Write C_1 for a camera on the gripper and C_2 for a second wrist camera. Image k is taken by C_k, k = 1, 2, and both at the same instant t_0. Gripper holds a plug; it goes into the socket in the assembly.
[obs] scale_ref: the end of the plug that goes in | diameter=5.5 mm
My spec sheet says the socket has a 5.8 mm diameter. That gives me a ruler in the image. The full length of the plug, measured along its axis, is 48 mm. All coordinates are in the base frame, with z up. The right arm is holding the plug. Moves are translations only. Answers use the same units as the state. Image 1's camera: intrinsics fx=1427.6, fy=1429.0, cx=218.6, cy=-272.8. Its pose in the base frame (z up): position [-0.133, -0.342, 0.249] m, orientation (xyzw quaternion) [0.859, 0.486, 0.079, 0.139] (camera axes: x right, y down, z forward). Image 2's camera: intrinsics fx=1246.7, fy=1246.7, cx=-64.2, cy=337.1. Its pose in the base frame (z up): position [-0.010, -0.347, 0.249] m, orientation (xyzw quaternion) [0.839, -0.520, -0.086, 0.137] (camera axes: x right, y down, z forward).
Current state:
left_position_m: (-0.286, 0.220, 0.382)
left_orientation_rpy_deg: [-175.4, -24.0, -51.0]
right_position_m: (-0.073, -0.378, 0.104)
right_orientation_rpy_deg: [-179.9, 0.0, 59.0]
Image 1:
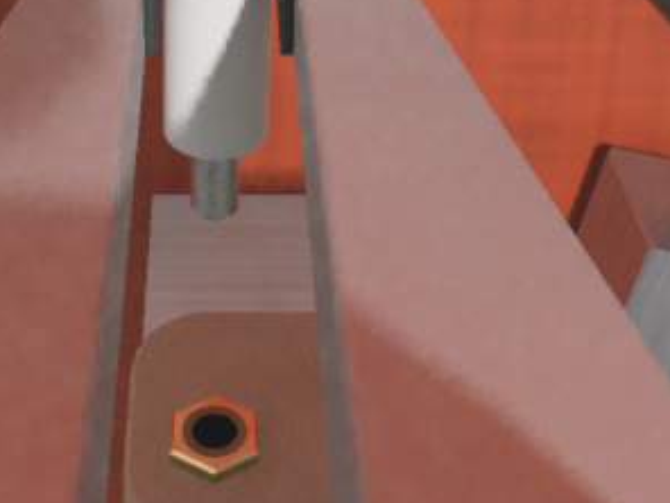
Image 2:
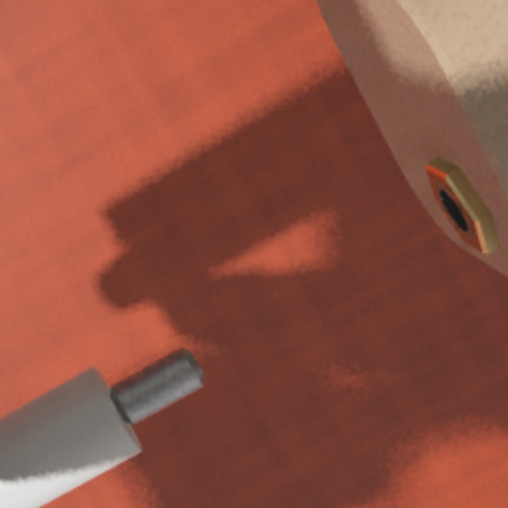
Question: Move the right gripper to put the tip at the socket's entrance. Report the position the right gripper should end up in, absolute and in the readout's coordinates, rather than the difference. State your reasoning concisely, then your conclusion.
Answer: Now at (-0.073, -0.378, 0.104)
Move by (0.029, -0.018, -0.002)
x: -0.073 + 0.029 = -0.044
y: -0.378 - 0.018 = -0.396
z: 0.104 - 0.002 = 0.102
Answer: (-0.044, -0.396, 0.102)

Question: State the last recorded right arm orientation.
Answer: [-179.9, 0.0, 59.0]
